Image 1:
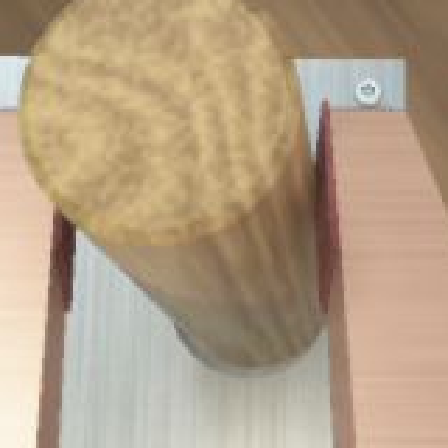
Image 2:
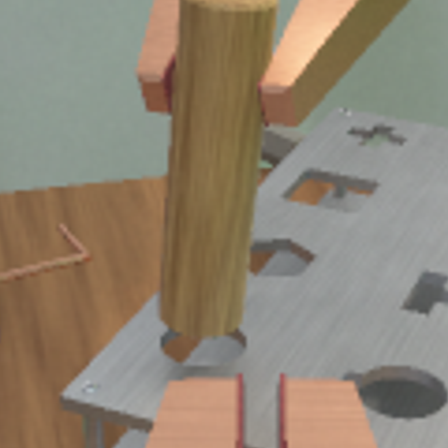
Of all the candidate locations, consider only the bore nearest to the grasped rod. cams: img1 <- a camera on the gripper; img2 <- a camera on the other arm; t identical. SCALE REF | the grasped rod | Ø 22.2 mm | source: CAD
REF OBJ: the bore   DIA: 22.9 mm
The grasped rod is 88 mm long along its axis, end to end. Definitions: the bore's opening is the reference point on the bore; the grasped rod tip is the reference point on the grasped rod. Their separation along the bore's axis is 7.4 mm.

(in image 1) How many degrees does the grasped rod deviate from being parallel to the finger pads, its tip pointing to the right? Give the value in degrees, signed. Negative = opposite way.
+7

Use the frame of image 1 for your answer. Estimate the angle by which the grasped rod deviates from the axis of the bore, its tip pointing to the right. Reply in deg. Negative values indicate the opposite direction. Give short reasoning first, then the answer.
Tip at (254,289)
50 mm back along its center line: (212,209)
If it were straight, that would be at (245,198)
The difference has a component of 33.6 px to the left
At about 9.69 px/mm, that's 33.6 / 9.69 = 3.5 mm
Its tail end leans asin(3.5 / 50) = 4° that way, so its tip points to the right
=> +4

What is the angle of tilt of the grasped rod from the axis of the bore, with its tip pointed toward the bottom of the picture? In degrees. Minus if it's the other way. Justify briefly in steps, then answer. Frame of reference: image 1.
Tip at (254,289)
50 mm back along its center line: (212,209)
If it were straight, that would be at (245,198)
The difference has a component of 10.3 px toward the bottom of the picture
At about 9.4 px/mm, that's 10.3 / 9.4 = 1.1 mm
Its tail end leans asin(1.1 / 50) = 1° that way, so its tip points toward the top of the picture
=> -1
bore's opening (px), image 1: (248,298)
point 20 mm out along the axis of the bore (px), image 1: (245,270)
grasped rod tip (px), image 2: (200,317)
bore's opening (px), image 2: (203,342)
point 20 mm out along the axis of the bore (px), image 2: (203,276)
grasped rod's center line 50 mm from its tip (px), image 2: (215,141)
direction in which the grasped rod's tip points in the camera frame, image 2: [-0.10, 0.77, 0.63]
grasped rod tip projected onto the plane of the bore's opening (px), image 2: (200,341)
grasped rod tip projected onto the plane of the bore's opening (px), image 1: (255,298)
